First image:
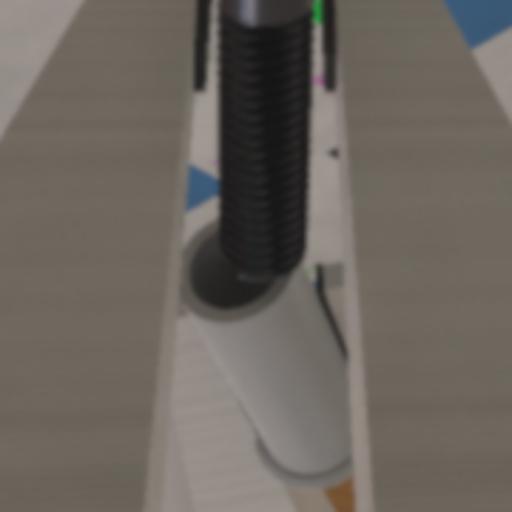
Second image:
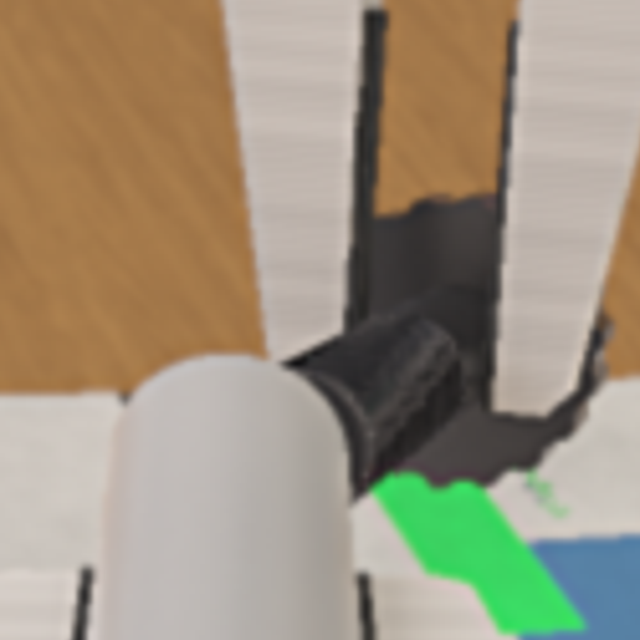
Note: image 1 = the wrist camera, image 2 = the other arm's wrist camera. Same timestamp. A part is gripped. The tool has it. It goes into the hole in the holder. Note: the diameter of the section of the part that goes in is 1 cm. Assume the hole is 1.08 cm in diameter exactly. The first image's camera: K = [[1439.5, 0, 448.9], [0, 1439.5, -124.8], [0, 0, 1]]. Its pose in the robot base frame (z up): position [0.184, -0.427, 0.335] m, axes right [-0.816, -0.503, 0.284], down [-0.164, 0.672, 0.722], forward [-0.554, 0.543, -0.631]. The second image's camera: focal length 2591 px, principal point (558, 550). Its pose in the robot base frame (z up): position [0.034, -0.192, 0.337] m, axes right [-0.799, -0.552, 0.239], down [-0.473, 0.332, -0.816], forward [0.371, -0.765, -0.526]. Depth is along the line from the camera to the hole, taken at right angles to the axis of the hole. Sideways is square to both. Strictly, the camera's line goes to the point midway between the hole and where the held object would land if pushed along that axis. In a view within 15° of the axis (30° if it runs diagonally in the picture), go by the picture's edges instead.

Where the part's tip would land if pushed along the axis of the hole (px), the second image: (290, 462)
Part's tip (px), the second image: (290, 449)
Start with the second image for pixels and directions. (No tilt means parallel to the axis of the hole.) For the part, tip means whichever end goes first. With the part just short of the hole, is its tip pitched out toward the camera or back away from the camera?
Out toward the camera
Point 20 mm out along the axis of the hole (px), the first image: (184, 166)
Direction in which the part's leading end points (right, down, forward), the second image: [-0.13, 0.19, -0.97]
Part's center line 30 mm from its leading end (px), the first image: (266, 26)
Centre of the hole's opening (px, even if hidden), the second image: (228, 463)
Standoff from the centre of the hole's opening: 2 mm
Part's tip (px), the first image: (263, 252)
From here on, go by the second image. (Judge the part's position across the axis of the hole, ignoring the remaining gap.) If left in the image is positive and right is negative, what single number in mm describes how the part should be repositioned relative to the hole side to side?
+4 mm
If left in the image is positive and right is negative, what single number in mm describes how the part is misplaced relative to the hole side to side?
-4 mm
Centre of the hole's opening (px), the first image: (235, 265)
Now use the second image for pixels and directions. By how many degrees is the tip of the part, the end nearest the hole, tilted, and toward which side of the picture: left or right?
14° to the left
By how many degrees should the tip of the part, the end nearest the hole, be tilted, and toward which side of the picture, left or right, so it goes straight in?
14° to the right
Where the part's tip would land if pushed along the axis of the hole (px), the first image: (267, 260)
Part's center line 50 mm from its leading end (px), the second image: (440, 353)
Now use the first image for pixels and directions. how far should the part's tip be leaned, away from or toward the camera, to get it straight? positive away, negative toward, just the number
+10°
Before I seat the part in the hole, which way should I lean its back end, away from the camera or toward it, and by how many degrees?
Toward the camera, by 10 degrees.
